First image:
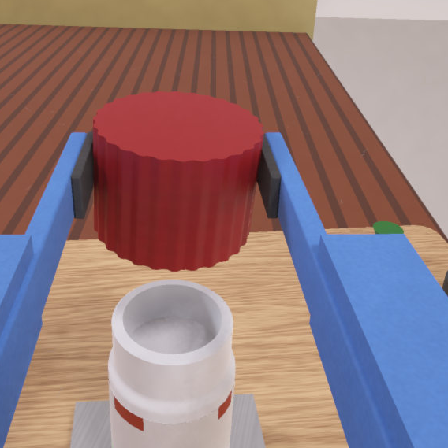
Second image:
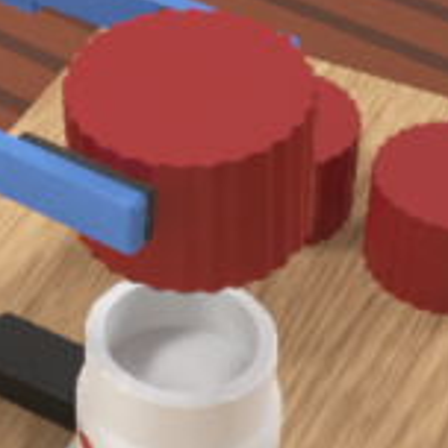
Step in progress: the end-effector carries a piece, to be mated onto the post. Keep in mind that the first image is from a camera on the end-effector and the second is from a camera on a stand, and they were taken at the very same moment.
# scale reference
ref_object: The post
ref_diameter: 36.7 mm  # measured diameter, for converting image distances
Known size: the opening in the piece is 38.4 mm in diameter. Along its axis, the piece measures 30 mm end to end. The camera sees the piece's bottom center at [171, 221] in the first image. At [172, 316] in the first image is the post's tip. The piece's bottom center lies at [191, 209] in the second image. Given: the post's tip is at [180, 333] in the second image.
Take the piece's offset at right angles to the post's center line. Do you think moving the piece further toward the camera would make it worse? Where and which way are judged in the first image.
No

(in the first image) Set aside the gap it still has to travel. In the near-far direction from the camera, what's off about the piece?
It's too far from the camera.

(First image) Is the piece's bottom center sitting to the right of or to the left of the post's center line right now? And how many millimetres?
0.5 mm left
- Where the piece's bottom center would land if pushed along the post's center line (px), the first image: [170, 314]
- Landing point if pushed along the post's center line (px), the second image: [186, 334]
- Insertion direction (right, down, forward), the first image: [-0.02, 0.91, 0.41]
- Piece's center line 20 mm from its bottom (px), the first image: [176, 158]
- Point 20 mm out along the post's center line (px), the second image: [183, 260]

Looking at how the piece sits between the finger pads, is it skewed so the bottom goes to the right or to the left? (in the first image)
Left
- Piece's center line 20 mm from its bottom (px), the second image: [188, 128]

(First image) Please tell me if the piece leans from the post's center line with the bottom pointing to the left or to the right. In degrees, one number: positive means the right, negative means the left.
-3

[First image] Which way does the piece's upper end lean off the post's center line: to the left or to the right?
Right
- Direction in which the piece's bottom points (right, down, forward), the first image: [-0.06, 0.89, 0.44]

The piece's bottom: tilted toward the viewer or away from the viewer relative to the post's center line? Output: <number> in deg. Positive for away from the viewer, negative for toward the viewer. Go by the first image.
2
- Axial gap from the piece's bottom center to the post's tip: 33.2 mm
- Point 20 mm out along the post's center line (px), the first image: [173, 262]
